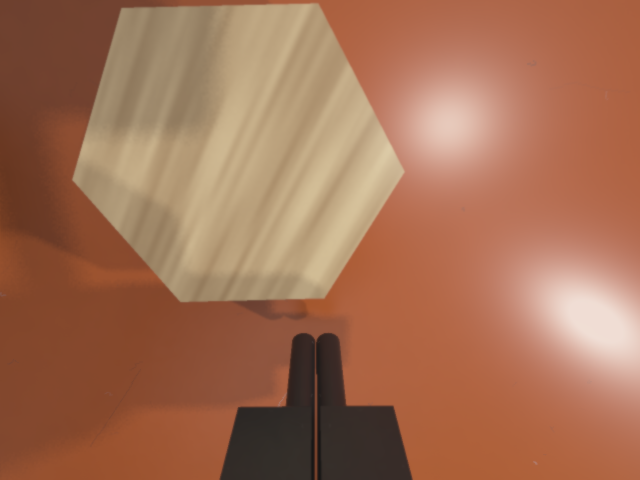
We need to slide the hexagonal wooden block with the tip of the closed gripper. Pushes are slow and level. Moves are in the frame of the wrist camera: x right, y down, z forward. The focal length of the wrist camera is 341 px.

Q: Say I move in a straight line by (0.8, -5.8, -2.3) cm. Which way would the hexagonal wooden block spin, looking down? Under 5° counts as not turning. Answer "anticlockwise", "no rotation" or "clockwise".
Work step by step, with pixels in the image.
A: The push goes from (315, 341) to (343, 171).
In the image, it goes mostly up.
The center of mass is at (254, 161). Projected to the push's height, it's at (260, 155).
The push's line passes right of the center of mass.
Pushing up, right of the center of mass, turns it counterclockwise.
Answer: anticlockwise
